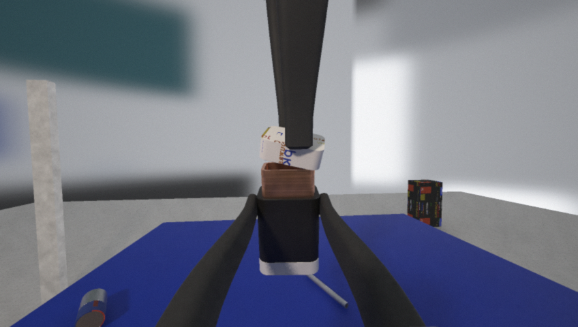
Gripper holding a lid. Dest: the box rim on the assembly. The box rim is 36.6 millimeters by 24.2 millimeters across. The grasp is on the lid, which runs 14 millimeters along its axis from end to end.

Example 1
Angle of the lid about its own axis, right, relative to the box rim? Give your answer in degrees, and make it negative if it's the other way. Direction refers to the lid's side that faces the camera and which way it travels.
-9
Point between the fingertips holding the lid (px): [293, 144]
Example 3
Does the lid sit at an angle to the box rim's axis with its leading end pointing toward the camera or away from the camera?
Away
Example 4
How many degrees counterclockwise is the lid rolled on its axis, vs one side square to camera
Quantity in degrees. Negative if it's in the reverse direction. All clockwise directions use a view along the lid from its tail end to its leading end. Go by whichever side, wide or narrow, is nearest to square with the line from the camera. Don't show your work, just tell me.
-5
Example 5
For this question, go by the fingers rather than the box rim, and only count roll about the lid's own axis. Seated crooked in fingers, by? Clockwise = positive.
+15°
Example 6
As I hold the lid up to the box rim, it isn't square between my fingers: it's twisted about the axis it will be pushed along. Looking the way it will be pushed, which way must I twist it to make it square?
Counterclockwise
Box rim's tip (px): [287, 165]
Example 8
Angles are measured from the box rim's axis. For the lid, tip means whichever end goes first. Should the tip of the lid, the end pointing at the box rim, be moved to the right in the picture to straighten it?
Yes
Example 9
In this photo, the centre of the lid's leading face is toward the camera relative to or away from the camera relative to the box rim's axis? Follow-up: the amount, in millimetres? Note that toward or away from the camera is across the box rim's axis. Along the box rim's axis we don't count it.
Hard to tell from this view: probably between 5.0 mm toward and 8.0 mm away. I'd look again from closer, or from another side.
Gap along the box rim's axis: 7.6 mm
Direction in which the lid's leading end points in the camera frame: [-0.15, 0.86, 0.48]
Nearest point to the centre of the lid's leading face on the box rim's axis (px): [287, 155]
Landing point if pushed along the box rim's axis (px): [291, 166]
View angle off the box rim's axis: 76 degrees
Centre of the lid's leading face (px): [291, 156]
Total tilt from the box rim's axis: 18 degrees
